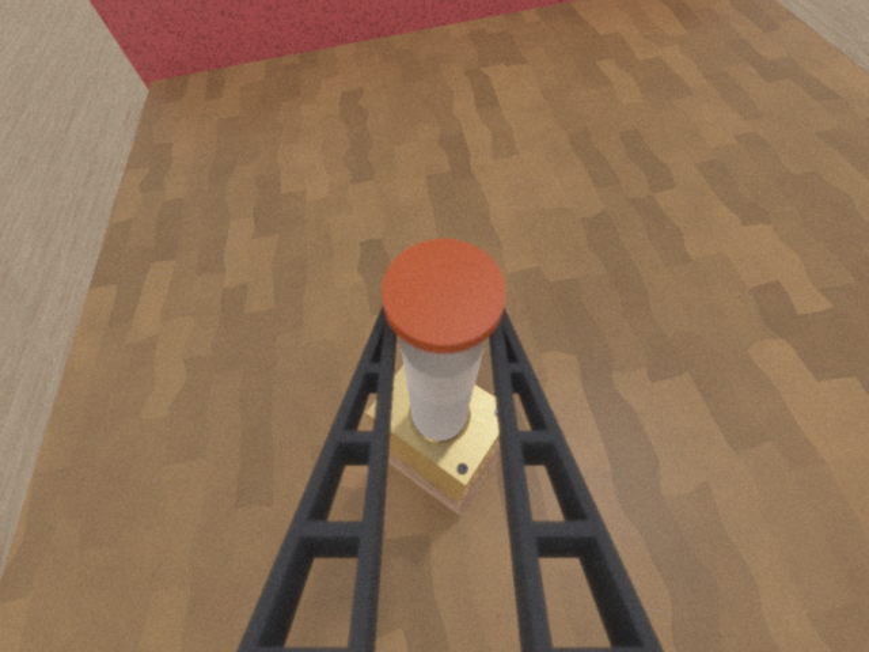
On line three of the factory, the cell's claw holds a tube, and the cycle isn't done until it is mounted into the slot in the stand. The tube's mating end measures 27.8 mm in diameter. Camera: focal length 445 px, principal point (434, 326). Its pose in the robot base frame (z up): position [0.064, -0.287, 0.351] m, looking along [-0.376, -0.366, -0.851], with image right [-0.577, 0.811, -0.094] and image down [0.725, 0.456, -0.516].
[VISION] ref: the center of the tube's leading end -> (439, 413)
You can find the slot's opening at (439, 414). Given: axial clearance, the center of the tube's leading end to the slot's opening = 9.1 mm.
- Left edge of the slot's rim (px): (411, 413)
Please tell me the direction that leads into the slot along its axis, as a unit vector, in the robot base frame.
[0.00, -0.11, -0.99]
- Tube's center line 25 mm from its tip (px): (440, 397)
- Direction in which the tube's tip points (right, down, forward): [0.00, 0.46, 0.89]
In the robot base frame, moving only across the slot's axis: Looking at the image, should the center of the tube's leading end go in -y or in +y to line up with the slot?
-y
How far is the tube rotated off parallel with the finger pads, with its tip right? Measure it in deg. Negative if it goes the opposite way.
0.0
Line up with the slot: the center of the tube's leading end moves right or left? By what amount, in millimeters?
0.0 mm
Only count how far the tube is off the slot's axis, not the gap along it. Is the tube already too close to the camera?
Yes
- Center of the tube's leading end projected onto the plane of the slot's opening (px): (439, 418)
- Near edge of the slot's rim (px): (438, 441)
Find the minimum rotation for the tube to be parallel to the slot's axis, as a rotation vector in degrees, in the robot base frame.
[0, 0, 0]
